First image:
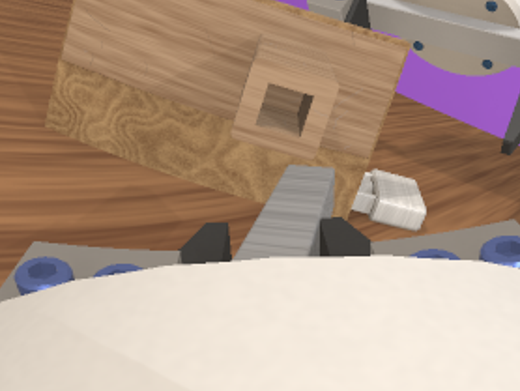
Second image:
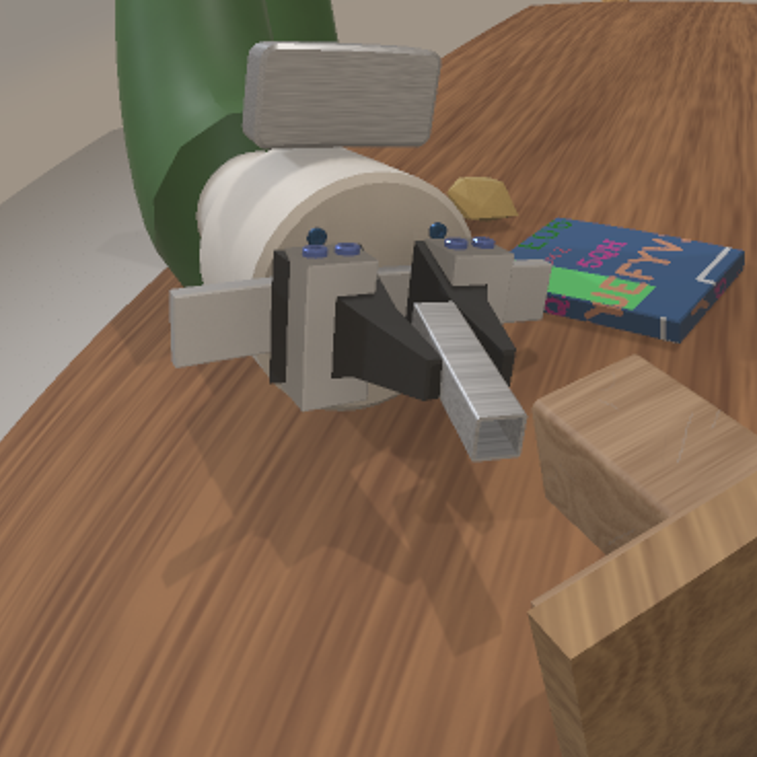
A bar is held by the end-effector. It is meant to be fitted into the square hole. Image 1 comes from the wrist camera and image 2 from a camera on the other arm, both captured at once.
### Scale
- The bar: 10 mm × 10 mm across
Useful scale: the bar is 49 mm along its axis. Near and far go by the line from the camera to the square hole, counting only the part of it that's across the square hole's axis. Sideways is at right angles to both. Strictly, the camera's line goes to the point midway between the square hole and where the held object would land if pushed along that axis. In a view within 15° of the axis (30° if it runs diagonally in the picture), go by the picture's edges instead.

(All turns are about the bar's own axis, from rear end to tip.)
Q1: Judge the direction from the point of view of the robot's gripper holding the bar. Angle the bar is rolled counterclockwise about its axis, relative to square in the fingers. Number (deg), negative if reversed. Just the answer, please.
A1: -4
